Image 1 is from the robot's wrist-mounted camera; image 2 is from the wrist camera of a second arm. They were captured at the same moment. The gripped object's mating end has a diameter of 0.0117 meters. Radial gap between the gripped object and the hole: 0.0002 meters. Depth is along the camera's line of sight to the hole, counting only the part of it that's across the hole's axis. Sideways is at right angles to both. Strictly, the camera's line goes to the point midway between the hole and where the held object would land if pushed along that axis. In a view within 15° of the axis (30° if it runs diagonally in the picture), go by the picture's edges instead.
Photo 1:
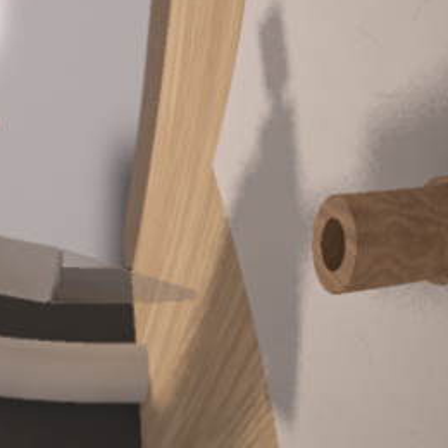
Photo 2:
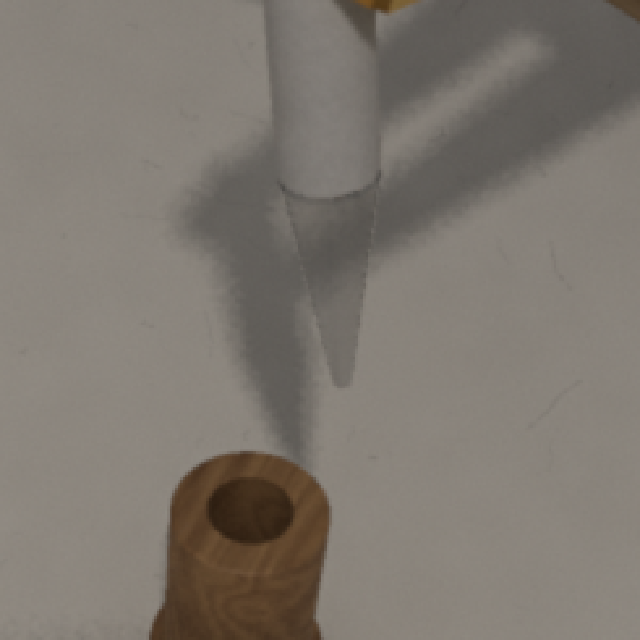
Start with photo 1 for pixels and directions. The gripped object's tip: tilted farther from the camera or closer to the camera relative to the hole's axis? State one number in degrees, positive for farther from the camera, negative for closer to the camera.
8

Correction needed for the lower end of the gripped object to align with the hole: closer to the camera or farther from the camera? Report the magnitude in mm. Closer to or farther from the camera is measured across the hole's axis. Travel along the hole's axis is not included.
closer, 5 mm

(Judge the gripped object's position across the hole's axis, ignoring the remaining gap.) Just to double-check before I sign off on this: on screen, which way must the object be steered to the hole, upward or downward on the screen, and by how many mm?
Upward, 9 mm

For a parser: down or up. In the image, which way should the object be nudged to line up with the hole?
up

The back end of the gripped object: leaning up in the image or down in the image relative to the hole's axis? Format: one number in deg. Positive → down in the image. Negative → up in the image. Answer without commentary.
-8

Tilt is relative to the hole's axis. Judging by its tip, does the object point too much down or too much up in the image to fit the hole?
down
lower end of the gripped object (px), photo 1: (194, 295)
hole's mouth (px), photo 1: (332, 244)
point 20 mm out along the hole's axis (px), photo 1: (250, 251)
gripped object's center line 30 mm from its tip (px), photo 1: (58, 275)
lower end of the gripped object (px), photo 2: (342, 381)
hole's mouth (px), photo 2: (250, 510)
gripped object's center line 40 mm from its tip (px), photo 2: (325, 101)
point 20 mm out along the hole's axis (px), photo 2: (261, 412)
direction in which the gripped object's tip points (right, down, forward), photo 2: [0.18, 0.66, 0.73]
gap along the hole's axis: 31 mm
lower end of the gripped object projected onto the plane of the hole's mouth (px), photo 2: (318, 537)
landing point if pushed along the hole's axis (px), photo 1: (323, 285)

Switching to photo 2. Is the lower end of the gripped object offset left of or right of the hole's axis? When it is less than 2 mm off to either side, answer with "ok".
right

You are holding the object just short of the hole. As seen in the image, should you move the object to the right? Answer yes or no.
No
